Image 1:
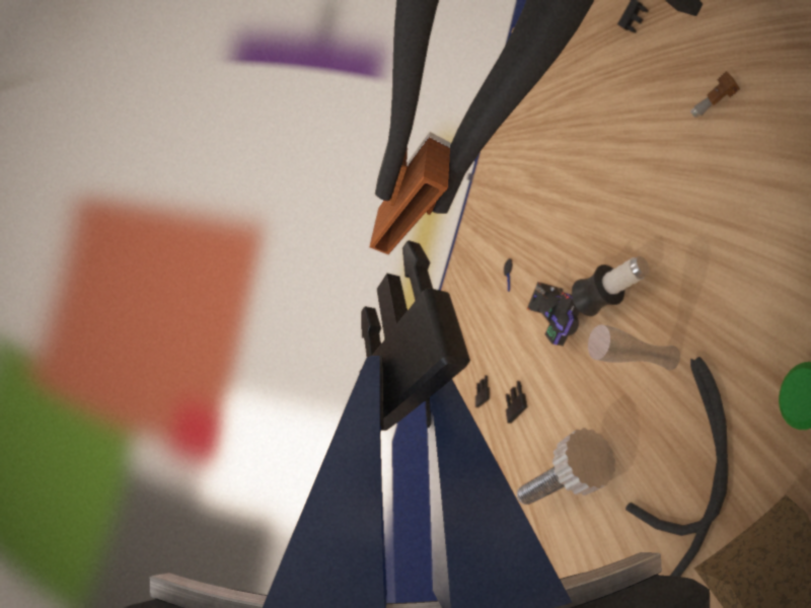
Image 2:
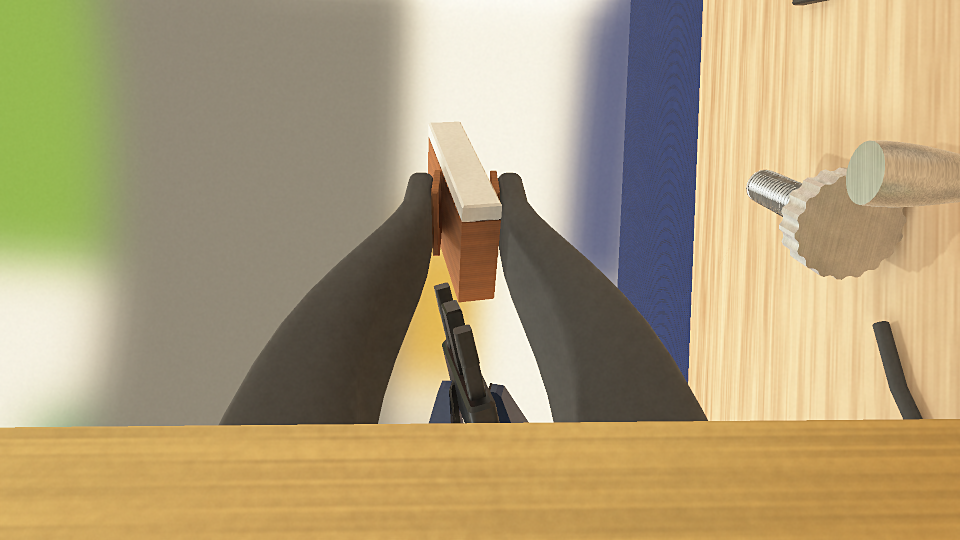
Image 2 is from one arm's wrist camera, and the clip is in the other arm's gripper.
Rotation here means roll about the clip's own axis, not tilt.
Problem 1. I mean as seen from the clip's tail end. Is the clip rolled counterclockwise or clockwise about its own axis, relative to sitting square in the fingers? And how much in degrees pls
clockwise, 26°
